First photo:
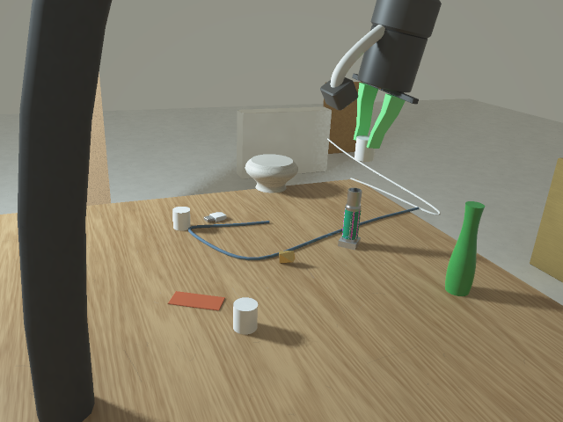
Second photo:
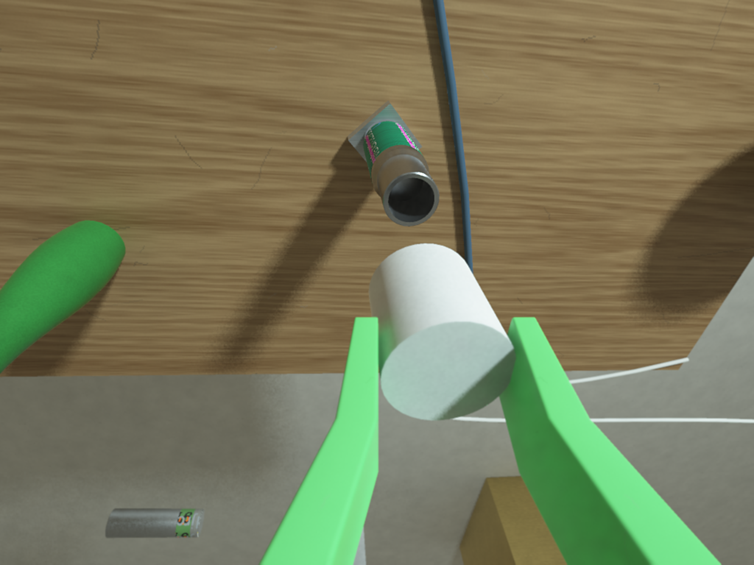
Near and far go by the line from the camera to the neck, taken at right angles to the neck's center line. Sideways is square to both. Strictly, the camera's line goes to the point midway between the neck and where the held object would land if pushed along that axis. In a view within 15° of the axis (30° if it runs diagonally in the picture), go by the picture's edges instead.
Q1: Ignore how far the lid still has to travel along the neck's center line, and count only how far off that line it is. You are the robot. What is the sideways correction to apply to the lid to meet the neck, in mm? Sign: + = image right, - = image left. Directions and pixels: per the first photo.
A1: -7 mm
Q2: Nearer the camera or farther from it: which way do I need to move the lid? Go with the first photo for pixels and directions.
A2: Farther from it.
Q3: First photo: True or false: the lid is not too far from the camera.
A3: True
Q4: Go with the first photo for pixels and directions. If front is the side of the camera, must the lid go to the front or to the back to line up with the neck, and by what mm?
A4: To the back, 1 mm.
